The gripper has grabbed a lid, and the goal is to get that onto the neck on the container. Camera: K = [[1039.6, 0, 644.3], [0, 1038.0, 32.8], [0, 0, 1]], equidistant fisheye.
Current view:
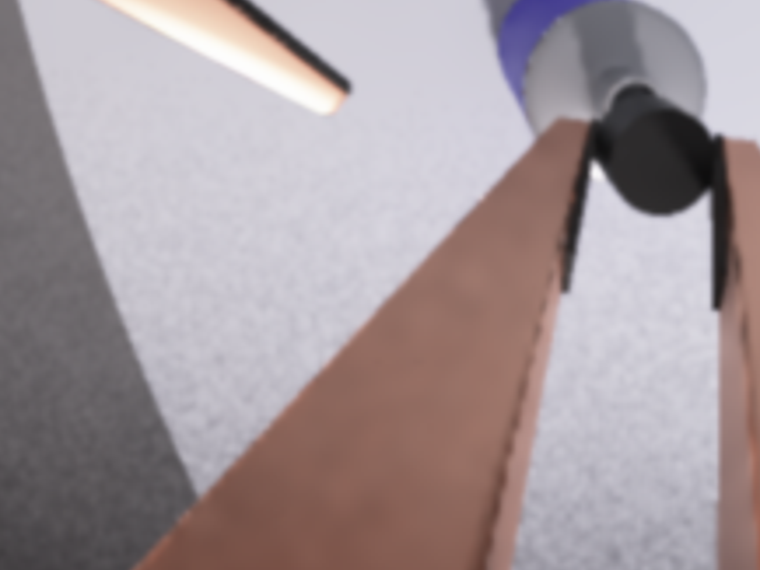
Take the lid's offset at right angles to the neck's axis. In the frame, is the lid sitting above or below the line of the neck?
Below
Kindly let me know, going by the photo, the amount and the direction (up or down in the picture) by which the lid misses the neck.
Down, 2.5 mm
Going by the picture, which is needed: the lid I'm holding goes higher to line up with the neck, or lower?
higher
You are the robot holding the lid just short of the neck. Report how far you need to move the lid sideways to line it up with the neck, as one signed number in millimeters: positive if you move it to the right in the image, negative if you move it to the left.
+3.1 mm
